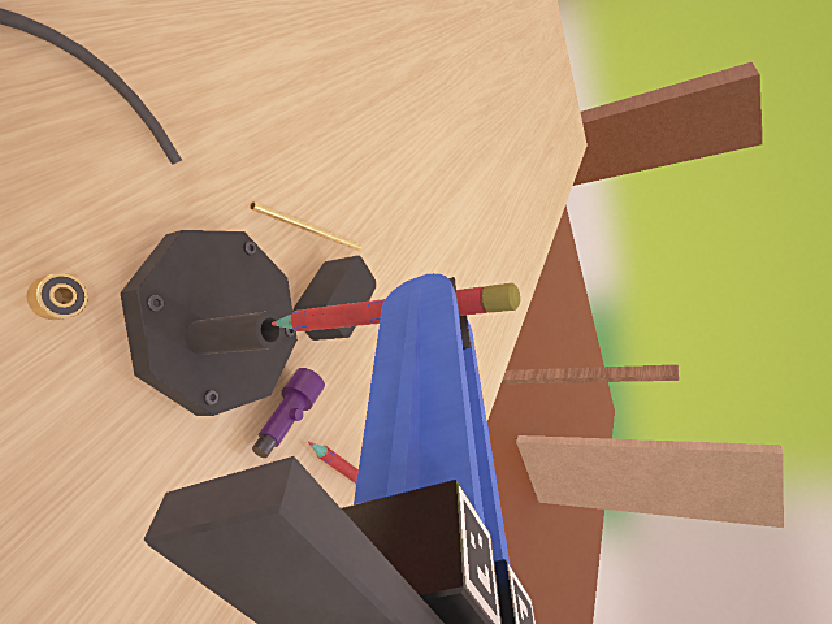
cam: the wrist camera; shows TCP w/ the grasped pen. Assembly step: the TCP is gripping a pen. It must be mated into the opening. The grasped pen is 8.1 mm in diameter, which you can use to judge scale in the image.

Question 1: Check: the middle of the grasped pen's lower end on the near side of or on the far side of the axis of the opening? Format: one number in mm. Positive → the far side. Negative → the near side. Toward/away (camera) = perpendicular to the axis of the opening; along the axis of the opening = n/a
-3.3
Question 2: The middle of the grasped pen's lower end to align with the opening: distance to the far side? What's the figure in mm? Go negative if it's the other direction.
3.3
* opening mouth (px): (270, 330)
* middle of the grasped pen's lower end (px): (272, 323)
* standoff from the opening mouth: 4.8 mm
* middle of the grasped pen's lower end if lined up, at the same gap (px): (279, 329)
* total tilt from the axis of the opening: 0°
